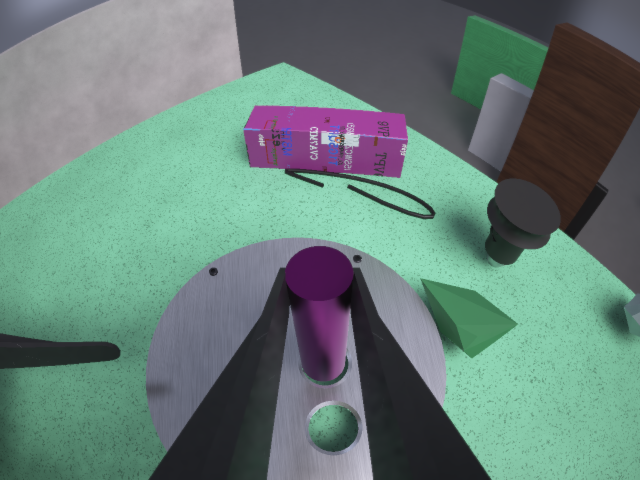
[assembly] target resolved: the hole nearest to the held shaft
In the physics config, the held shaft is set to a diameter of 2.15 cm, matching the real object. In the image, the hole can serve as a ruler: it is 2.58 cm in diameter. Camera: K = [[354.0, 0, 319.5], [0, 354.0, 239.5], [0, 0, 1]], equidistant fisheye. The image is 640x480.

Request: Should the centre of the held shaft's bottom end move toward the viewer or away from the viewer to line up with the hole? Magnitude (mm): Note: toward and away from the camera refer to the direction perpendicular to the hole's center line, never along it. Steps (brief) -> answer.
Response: Leading end at [323, 361], hole at [325, 362]
Gap along the axis ≈ 21.0 mm
Pushed straight in, it lands at [322, 373]
Its miss has a component of 10.6 px toward the viewer
Scale that way ≈ 1.71 px/mm
Offset = 10.6 / 1.71 = 6.2 mm
Answer: away, 6.2 mm
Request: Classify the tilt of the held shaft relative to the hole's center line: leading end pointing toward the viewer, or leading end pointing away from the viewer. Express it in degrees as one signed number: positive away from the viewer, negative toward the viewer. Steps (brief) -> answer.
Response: If it were straight, the held shaft would be seen about 18° from end-on
It's seen about 22° from end-on
Its rear end leans 22 - 18 = 4° away from the viewer, so its leading end points toward the viewer
Answer: -4
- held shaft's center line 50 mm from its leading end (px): [320, 311]
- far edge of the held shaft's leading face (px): [324, 341]
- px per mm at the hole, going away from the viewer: 1.7
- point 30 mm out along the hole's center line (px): [326, 343]
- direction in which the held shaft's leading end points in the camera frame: [0.03, 0.66, 0.75]
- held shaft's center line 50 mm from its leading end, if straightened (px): [324, 318]
